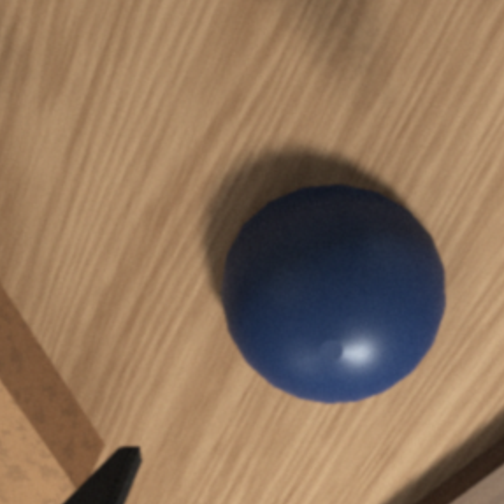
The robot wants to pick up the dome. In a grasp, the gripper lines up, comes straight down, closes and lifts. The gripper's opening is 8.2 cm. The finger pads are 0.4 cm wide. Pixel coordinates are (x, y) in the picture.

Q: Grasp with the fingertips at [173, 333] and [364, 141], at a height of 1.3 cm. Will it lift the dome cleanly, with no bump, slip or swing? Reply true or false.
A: false
